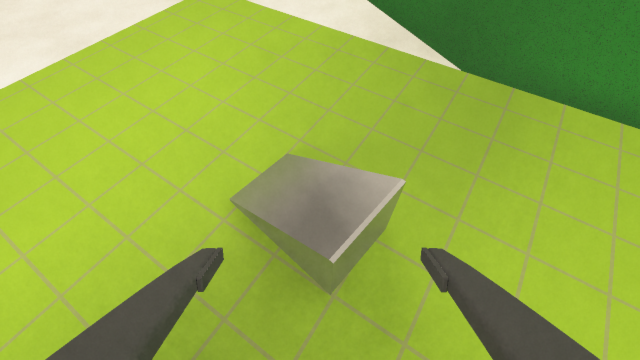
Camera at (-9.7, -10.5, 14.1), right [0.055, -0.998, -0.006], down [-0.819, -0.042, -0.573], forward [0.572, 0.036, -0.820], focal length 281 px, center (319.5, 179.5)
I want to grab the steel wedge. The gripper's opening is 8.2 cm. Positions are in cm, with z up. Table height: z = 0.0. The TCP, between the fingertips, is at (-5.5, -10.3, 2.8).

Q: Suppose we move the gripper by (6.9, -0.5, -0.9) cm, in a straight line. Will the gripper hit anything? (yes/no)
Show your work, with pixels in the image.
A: Path of the gripper's tip: (321, 253) to (335, 143)
Height above the table: 2.8 cm to 1.9 cm
Nothing is in the way.
Answer: no
